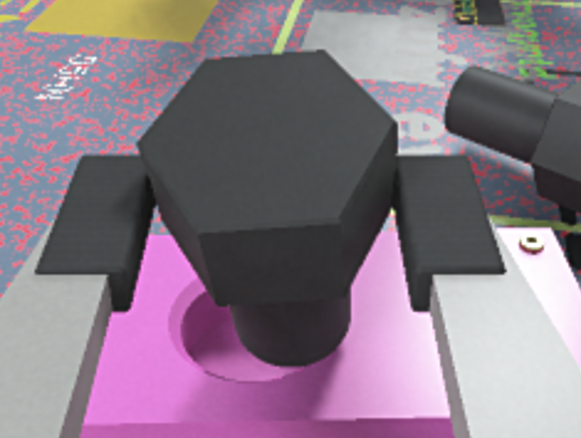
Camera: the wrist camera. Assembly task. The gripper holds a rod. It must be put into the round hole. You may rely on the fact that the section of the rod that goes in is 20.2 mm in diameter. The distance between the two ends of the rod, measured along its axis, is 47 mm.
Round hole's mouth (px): x=253, y=316
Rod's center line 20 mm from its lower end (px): x=283, y=247
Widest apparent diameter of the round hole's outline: 147 px
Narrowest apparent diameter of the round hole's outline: 103 px
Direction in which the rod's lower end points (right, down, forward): [0.07, 0.66, 0.75]
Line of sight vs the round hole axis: 47°
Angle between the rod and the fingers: 72°
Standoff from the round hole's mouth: 3 mm
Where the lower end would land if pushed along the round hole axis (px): x=292, y=326
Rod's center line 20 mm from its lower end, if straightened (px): x=292, y=217
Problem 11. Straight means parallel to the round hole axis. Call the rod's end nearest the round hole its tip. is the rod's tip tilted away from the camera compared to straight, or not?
yes
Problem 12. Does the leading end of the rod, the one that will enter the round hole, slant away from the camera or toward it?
away
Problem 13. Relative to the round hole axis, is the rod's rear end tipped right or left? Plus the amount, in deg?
5° left
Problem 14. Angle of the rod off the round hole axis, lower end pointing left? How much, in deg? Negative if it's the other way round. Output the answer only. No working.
-5
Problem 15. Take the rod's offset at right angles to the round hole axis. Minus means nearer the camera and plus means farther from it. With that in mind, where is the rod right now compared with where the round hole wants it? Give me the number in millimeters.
-3 mm
